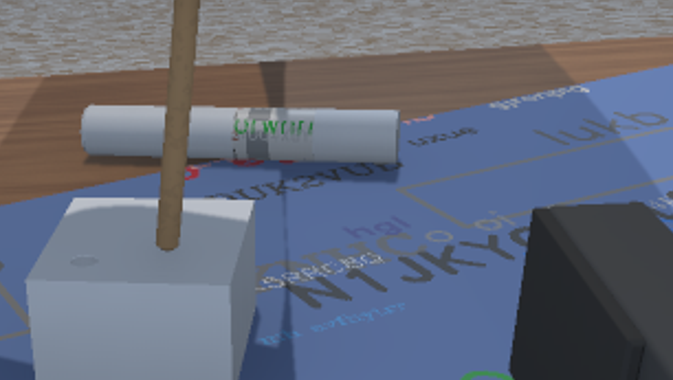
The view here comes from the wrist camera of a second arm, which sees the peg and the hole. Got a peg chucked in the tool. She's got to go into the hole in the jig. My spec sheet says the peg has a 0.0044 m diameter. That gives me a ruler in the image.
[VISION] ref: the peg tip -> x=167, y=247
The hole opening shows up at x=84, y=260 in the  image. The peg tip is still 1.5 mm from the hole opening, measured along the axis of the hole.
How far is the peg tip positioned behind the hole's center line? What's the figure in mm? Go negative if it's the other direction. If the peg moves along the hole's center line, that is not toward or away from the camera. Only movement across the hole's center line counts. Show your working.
Tip at x=167, y=247, hole at x=84, y=260
Gap along the axis ≈ 1.5 mm
Pushed straight in, it lands at x=167, y=254
Its miss has a component of 0.5 px away from the viewer
Scale that way ≈ 2.19 px/mm
Offset = 0.5 / 2.19 = 0.2 mm
So: 0.2
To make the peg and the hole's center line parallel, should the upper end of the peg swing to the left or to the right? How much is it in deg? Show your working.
Tip at x=167, y=247
30 mm back along its center line: x=179, y=95
If it were straight, that would be at x=159, y=91
The difference has a component of 19.4 px to the right
At about 5.75 px/mm, that's 19.4 / 5.75 = 3.4 mm
Its upper end leans asin(3.4 / 30) = 7° that way, so its tip points to the left
So: 7° left
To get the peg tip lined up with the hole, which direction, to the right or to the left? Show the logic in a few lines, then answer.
Tip at x=167, y=247, hole at x=84, y=260
Gap along the axis ≈ 1.5 mm
Pushed straight in, it lands at x=167, y=254
Its miss has a component of 83.5 px to the right
Scale that way ≈ 5.39 px/mm
Offset = 83.5 / 5.39 = 15.5 mm
So: Left
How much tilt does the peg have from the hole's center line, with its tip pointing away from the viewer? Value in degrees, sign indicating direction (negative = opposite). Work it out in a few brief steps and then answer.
Tip at x=167, y=247
30 mm back along its center line: x=179, y=95
If it were straight, that would be at x=159, y=91
The difference has a component of 4.0 px toward the viewer
At about 1.73 px/mm, that's 4.0 / 1.73 = 2.3 mm
Its upper end leans asin(2.3 / 30) = 4° that way, so its tip points away from the viewer
So: 4
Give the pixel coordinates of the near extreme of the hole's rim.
x=84, y=266
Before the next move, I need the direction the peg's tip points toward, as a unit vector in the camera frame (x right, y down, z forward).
[-0.03, 0.85, 0.52]
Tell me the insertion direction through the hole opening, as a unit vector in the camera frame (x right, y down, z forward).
[0.08, 0.89, 0.45]
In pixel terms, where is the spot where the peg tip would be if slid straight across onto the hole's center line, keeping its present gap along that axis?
x=83, y=253
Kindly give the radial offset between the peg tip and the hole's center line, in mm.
15.5
